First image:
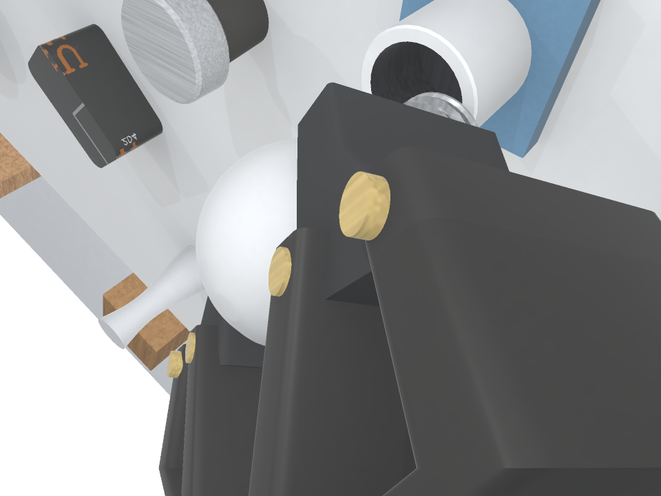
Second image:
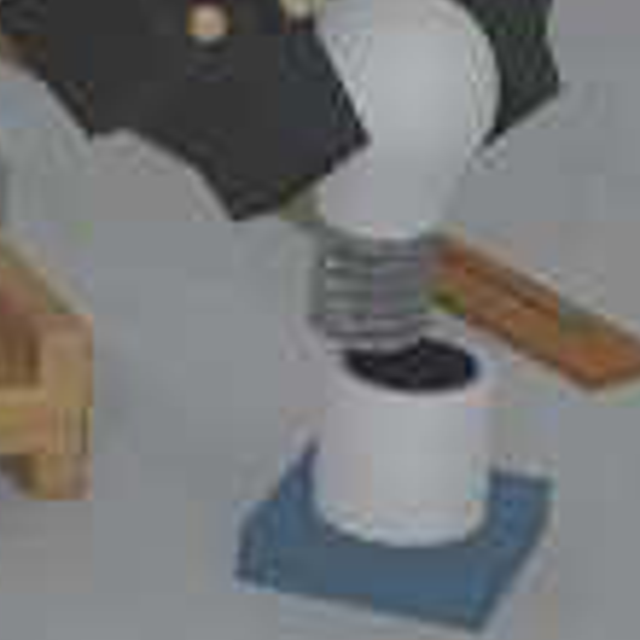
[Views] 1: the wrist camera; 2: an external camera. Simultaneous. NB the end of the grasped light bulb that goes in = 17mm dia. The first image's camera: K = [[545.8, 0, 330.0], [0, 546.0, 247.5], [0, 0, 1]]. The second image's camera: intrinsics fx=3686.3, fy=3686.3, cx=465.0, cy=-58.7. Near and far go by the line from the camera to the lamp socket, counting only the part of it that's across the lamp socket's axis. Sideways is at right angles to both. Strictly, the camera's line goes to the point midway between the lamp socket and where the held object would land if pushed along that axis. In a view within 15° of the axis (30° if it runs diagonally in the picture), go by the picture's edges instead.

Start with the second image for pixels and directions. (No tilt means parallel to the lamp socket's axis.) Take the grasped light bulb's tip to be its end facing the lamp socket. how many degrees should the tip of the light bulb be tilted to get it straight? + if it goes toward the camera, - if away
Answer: +2°
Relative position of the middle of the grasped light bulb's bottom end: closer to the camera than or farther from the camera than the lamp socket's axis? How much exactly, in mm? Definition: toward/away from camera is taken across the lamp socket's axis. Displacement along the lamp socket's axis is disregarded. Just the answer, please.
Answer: farther, 5 mm
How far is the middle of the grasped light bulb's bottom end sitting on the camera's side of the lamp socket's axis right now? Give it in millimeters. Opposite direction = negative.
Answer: -5
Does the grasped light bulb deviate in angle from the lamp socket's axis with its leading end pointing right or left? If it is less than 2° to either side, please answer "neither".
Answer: neither
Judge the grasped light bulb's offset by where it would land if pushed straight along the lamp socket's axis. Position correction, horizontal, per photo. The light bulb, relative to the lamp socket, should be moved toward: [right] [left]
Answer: Right
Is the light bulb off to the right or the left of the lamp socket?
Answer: It's off to the left.
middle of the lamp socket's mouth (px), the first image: [414, 95]
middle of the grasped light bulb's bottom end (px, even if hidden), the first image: [439, 137]
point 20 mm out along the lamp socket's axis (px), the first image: [344, 148]
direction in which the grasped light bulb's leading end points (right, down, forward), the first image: [0.63, -0.53, 0.57]
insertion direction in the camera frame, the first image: [0.62, -0.56, 0.55]
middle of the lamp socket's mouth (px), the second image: [412, 363]
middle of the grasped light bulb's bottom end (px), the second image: [367, 326]
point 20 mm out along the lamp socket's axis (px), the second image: [424, 225]
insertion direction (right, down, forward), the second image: [-0.09, 0.95, 0.30]
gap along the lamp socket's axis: 2 mm
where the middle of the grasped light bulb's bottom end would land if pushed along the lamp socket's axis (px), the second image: [366, 343]
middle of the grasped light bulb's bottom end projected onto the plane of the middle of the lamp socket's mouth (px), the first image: [447, 130]
